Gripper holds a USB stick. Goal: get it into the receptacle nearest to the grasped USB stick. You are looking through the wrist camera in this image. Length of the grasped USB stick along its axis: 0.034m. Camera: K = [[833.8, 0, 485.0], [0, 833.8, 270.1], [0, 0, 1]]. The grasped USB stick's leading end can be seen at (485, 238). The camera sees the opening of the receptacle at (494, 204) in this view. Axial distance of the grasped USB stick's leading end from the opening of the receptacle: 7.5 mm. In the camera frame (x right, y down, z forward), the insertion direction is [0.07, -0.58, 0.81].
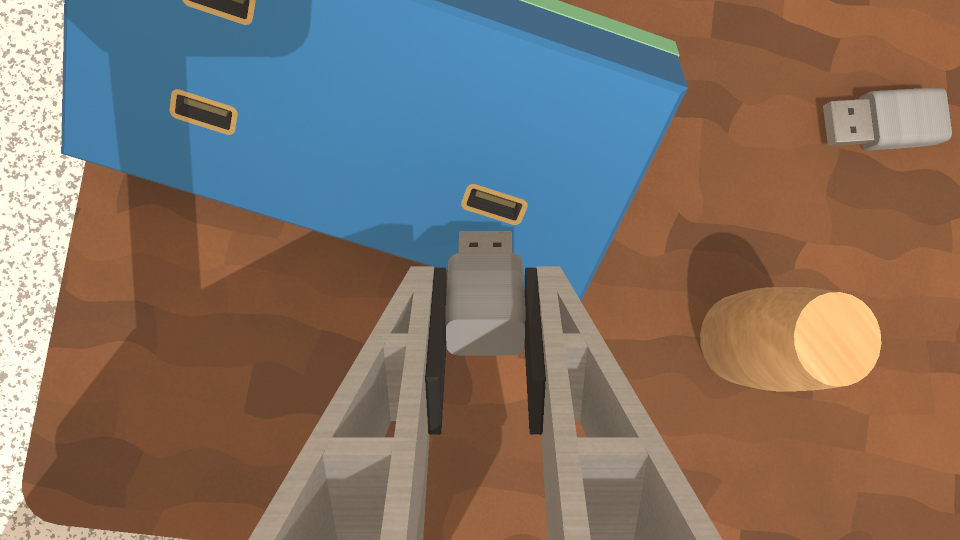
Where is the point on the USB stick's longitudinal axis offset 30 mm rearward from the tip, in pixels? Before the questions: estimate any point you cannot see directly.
(485, 323)
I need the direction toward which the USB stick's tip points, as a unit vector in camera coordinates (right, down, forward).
[0.00, -0.60, 0.80]
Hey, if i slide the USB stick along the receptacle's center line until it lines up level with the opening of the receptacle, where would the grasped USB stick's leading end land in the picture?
(487, 221)
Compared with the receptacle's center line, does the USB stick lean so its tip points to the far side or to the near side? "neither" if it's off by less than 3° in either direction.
neither
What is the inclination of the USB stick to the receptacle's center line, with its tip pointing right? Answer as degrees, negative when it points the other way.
-4
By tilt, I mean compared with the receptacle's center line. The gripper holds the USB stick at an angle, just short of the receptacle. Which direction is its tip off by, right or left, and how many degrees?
Left, 4 degrees
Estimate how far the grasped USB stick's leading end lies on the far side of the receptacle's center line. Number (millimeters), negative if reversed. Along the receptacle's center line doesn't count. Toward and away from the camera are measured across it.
4.8
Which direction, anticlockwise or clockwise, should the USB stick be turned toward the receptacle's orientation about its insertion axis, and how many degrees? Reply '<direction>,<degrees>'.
clockwise,18
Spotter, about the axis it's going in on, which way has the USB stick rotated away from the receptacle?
Counterclockwise
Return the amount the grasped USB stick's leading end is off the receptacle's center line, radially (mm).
4.9 mm
